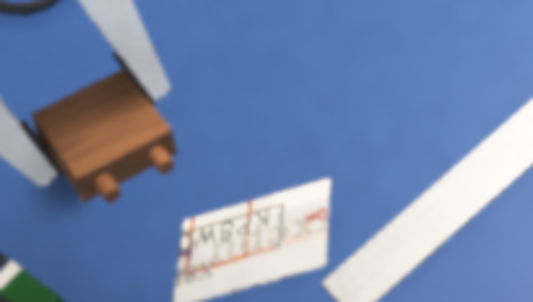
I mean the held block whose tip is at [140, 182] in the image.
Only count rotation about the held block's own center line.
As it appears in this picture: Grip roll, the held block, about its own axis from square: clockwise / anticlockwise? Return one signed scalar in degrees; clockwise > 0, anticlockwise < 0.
14.8
